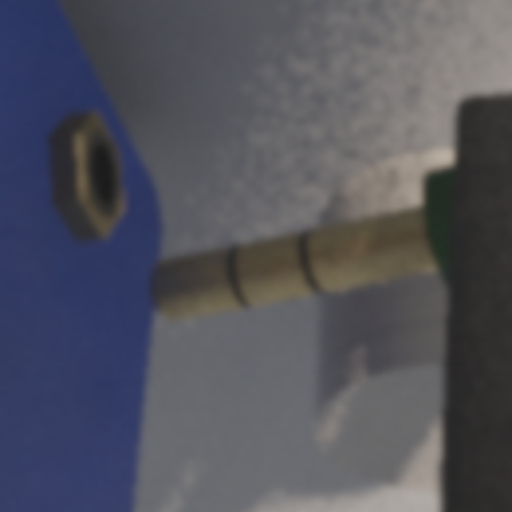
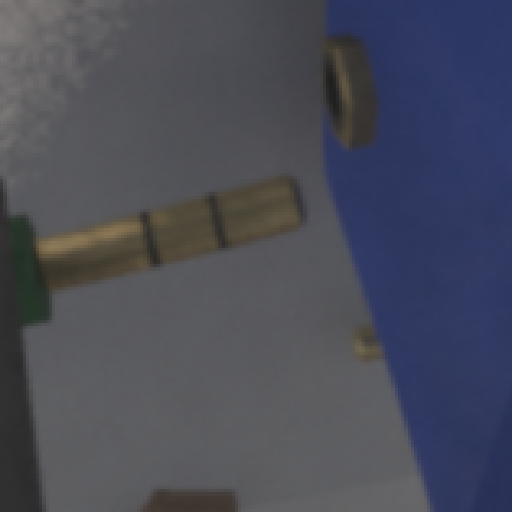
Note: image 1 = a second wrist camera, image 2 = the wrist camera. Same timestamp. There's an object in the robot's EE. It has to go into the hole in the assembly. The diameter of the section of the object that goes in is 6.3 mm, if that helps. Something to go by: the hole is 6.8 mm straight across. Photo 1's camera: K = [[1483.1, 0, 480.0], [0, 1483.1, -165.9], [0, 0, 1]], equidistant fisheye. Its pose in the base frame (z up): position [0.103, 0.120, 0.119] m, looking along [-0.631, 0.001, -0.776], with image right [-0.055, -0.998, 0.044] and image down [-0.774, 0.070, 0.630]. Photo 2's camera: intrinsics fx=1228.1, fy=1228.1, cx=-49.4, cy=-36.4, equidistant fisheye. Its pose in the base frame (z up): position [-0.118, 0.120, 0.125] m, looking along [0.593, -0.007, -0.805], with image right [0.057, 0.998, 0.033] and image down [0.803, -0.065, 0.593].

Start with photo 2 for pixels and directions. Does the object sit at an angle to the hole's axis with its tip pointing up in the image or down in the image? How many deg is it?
up, 5 deg

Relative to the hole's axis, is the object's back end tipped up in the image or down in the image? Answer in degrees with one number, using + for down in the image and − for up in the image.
5

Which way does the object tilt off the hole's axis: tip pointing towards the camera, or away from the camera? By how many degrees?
towards, 6 deg

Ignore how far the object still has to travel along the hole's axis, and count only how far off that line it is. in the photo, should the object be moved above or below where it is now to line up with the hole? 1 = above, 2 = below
1

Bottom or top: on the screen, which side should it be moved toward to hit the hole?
top

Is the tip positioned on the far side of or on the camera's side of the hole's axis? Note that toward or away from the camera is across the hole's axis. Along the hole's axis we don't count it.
camera's side

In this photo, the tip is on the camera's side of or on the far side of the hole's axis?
camera's side
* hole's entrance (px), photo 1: (103,174)
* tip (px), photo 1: (159,292)
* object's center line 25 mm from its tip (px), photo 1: (394,244)
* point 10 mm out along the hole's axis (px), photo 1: (191,164)
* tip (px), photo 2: (301,199)
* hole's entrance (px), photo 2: (333,93)
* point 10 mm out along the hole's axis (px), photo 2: (252,107)
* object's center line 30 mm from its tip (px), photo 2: (37,267)
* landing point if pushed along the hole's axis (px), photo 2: (369,186)
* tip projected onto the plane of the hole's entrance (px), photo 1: (86,298)

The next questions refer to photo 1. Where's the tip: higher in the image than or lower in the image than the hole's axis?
lower

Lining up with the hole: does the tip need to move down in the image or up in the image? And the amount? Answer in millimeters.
up, 12.8 mm
